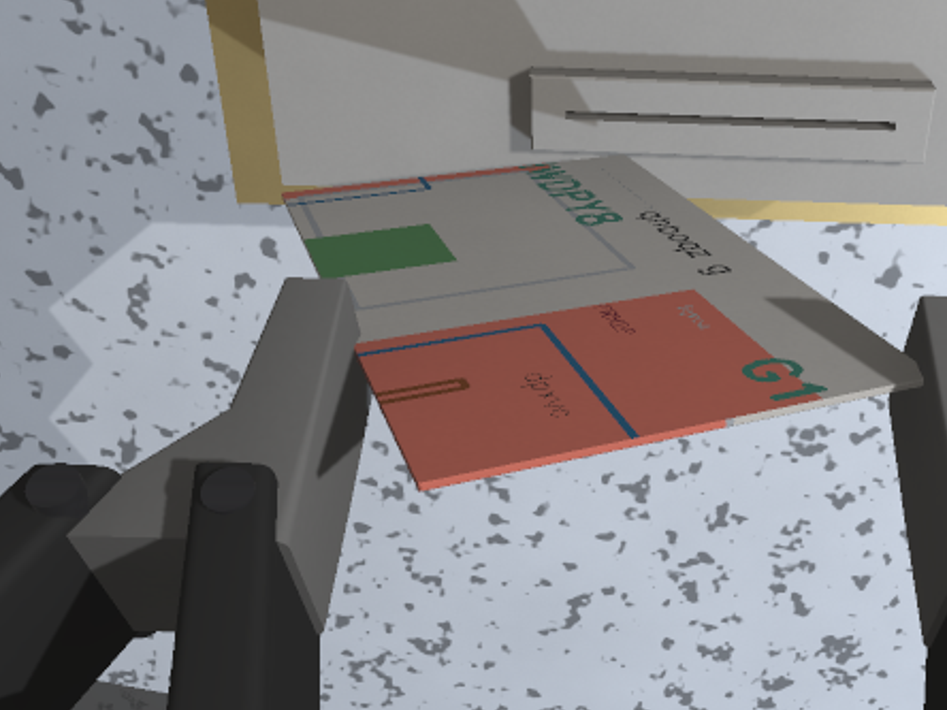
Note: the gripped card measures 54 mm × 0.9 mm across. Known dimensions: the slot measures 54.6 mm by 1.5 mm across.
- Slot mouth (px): (731, 120)
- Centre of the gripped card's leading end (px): (462, 175)
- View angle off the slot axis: 21°
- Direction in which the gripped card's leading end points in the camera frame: [-0.40, -0.39, 0.83]
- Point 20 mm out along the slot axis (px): (738, 169)
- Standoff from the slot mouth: 15 mm
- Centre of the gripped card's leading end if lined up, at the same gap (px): (736, 157)
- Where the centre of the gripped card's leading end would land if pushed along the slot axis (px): (474, 137)
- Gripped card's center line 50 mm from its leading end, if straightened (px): (404, 344)

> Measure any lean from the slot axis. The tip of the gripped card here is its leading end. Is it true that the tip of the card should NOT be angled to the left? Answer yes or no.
yes

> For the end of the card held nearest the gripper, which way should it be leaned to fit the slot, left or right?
left

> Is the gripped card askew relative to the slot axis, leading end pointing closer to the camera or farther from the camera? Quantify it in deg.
Farther, 9°

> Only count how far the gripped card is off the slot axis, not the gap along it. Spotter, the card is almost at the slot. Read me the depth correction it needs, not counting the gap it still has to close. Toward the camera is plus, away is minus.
+8 mm

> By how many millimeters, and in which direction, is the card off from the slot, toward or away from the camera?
8 mm away from the camera
